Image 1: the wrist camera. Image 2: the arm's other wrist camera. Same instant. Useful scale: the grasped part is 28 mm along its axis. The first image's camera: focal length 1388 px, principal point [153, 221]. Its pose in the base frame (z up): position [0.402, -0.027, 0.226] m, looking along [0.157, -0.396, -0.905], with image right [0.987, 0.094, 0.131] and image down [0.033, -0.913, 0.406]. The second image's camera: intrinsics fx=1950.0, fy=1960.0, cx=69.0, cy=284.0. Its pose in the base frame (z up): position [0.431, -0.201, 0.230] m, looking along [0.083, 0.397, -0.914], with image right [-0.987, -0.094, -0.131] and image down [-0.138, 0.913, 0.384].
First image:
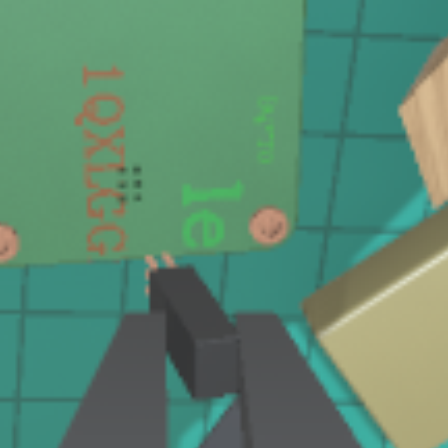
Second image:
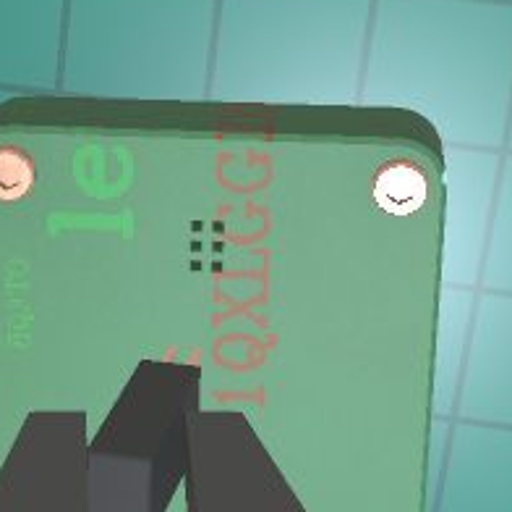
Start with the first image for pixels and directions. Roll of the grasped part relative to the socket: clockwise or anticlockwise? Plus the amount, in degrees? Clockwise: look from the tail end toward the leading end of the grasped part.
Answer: Clockwise, 1 deg

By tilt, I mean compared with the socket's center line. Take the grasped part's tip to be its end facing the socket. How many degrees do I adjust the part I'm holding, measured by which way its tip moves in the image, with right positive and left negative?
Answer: 8°

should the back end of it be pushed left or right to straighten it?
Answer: left

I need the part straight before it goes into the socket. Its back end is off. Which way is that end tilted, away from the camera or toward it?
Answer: Away from the camera.

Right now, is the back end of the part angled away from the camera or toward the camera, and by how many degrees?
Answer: Away from the camera, 3 degrees
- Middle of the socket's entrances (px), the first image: [130, 185]
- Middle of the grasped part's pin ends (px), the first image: [156, 272]
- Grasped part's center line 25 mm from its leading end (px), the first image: [209, 357]
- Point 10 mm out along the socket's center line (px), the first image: [137, 208]
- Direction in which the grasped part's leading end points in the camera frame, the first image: [-0.27, -0.41, 0.87]
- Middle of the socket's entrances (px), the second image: [206, 246]
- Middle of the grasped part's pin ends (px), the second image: [185, 373]
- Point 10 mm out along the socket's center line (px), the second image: [201, 278]
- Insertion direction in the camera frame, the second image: [0.13, -0.38, 0.91]
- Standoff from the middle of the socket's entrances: 34.1 mm
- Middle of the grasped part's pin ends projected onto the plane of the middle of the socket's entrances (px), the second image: [207, 251]
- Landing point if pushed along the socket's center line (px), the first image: [129, 181]

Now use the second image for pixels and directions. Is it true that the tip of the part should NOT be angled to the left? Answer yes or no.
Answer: no
